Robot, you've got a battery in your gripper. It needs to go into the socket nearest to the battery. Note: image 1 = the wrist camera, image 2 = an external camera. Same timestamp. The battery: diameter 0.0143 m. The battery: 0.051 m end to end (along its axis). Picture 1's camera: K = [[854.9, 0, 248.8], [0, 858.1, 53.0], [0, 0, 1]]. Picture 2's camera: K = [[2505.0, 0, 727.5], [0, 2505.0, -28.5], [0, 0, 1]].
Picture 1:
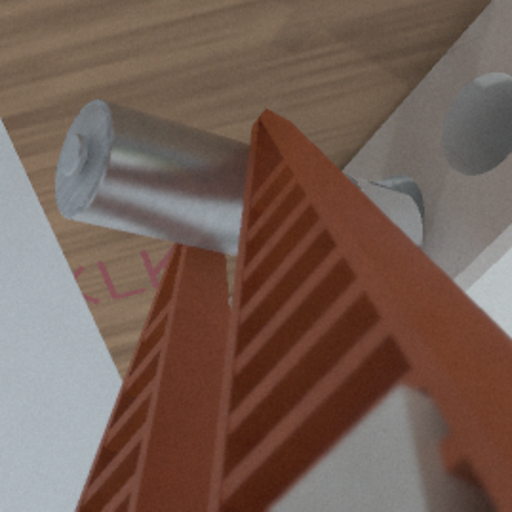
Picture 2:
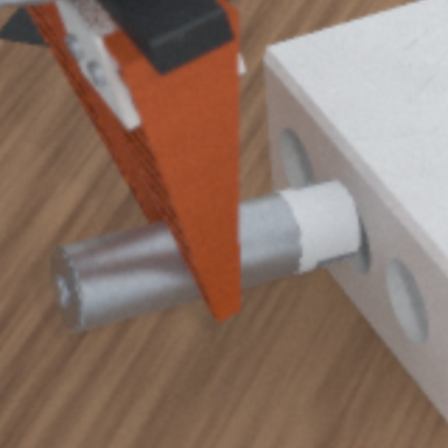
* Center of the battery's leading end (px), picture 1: (388, 237)
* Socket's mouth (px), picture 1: (387, 223)
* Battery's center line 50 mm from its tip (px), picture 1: (80, 156)
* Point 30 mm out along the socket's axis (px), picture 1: (223, 157)
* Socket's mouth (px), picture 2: (351, 232)
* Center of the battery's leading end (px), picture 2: (342, 218)
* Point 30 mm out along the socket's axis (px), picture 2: (188, 288)
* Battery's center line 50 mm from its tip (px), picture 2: (64, 290)
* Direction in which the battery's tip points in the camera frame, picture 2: [0.81, -0.18, 0.55]
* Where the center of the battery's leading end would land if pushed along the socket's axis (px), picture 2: (349, 216)
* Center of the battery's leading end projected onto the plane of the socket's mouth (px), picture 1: (395, 240)
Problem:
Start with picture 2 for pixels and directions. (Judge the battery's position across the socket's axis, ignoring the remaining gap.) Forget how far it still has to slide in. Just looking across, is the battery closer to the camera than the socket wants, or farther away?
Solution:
closer
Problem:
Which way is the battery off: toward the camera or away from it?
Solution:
Toward the camera, 2.2 mm.
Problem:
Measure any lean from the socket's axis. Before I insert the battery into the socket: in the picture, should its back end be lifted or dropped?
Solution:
Dropped
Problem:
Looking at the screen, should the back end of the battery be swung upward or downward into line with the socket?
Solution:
downward
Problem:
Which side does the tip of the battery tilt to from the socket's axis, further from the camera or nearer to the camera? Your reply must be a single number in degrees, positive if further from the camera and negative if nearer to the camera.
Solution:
5
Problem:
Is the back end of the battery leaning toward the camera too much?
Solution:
Yes
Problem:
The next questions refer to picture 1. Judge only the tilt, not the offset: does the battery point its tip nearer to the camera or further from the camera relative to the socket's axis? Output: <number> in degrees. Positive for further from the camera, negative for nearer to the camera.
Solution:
5
